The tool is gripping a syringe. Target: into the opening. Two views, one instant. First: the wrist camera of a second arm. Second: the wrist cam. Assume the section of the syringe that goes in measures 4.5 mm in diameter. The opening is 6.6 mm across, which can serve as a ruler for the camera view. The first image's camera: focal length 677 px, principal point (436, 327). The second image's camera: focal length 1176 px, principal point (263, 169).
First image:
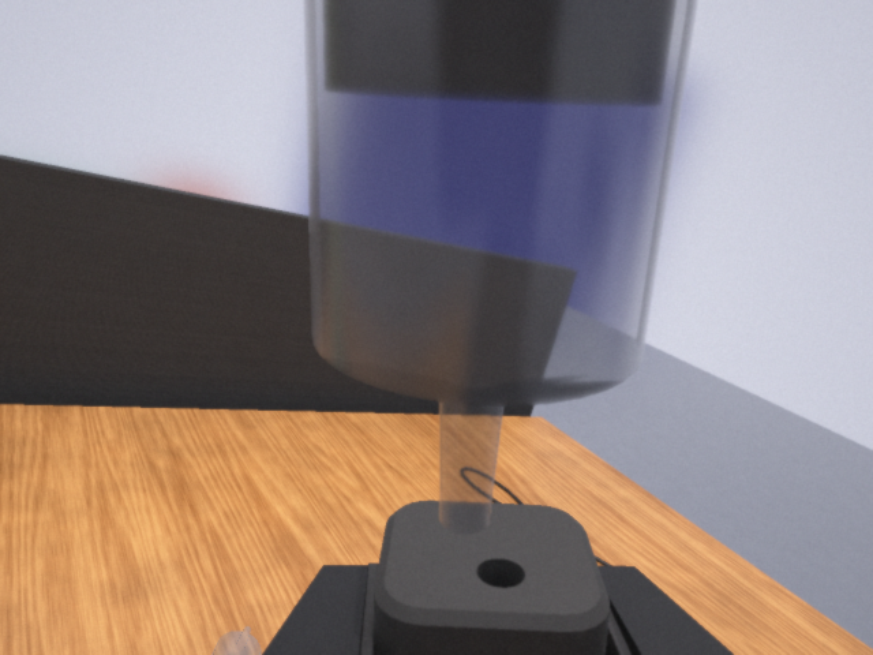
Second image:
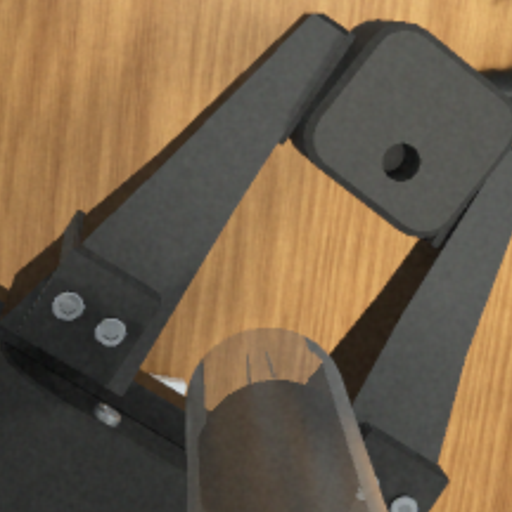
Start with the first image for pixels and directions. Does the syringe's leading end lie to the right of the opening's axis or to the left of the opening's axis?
left
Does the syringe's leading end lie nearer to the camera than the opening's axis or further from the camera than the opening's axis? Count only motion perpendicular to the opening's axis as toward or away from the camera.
nearer
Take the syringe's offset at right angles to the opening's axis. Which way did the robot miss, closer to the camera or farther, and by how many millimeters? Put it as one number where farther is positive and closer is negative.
-37 mm
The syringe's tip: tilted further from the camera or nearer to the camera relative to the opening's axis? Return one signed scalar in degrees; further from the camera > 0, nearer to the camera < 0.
5
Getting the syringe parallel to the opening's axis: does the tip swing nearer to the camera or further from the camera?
nearer
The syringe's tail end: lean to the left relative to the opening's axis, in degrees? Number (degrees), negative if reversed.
-1
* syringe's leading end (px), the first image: (464, 518)
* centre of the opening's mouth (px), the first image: (500, 572)
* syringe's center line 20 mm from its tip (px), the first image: (481, 251)
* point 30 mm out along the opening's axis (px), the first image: (514, 362)
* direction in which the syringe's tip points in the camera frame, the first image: [-0.04, 0.94, 0.34]
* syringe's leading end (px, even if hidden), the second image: (258, 360)
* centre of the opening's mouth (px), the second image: (401, 162)
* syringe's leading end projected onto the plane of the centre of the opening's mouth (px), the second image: (238, 307)
